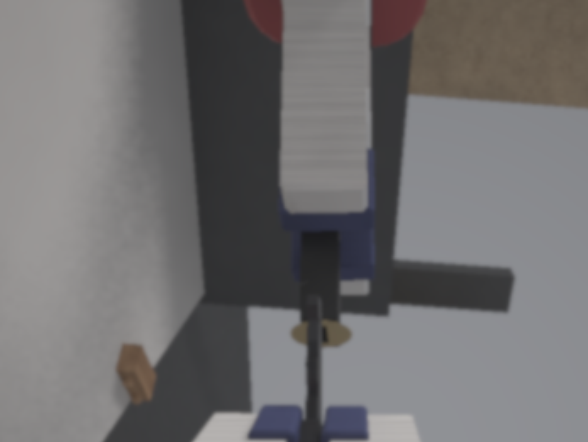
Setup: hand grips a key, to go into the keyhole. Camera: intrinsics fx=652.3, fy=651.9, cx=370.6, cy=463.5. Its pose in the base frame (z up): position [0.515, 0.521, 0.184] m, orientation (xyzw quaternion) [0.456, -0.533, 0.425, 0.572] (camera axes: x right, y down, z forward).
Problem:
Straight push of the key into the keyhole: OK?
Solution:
No. Move the key 1.5 mm right and 25.8 mm farther from the camera. Then guide it straight in.
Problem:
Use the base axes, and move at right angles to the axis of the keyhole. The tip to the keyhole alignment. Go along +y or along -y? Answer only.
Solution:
-y
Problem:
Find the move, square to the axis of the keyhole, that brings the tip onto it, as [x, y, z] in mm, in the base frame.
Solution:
[-11.9, -22.9, 0.2]
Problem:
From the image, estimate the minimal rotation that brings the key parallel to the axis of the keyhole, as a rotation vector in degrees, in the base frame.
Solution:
[0, 0, 0]
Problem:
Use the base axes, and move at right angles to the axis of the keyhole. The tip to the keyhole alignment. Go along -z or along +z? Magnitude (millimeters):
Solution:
0.2 mm +z
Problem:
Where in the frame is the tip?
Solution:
(314, 298)
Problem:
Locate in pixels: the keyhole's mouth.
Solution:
(321, 334)
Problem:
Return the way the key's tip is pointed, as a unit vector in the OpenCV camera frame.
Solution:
[-0.02, -0.97, 0.25]
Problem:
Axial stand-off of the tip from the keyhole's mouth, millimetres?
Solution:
5.0 mm
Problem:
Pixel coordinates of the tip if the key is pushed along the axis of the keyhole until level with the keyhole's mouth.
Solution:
(314, 273)
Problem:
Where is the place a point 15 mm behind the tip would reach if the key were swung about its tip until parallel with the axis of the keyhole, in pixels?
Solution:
(313, 372)
